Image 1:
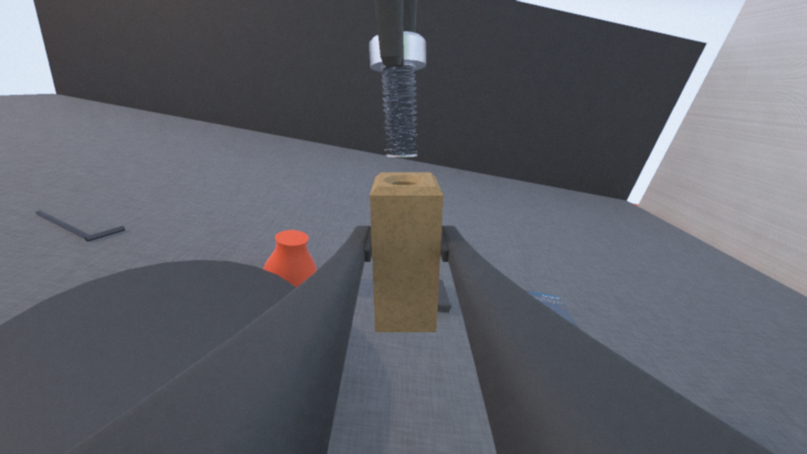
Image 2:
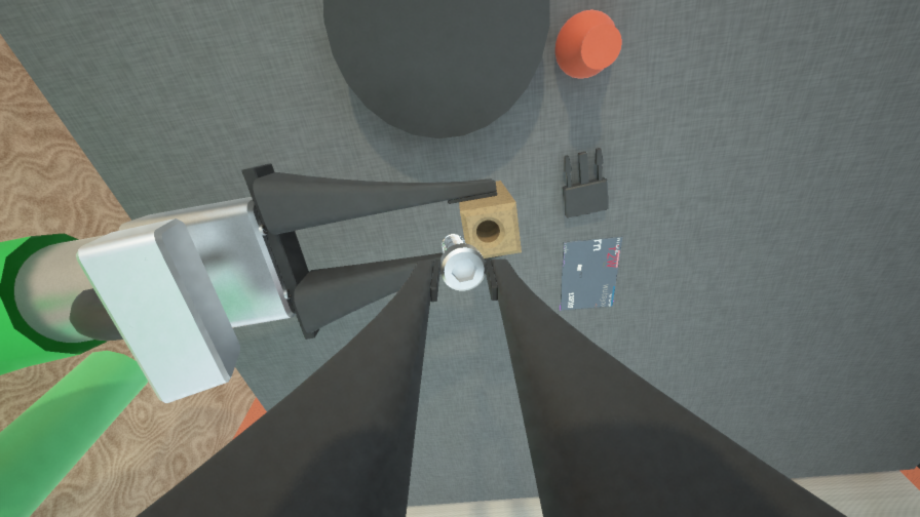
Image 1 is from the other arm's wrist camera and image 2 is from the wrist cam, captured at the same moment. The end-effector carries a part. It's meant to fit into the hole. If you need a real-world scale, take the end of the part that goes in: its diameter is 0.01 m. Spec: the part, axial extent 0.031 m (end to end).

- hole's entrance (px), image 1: (404, 179)
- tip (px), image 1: (401, 156)
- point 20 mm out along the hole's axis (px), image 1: (404, 120)
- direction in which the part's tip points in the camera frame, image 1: [0.04, 0.97, 0.25]
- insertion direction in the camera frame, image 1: [0.00, 0.93, 0.37]
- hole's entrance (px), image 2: (488, 232)
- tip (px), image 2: (453, 244)
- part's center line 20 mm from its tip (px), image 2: (459, 260)
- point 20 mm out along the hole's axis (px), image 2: (492, 248)
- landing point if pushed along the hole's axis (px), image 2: (453, 236)
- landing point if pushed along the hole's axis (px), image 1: (401, 192)
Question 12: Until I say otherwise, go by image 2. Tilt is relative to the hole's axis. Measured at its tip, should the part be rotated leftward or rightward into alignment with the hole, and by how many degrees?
Rightward, 7°
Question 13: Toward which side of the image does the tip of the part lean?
Left
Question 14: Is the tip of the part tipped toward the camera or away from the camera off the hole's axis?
away
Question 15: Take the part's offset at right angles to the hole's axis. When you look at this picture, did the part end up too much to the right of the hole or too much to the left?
left
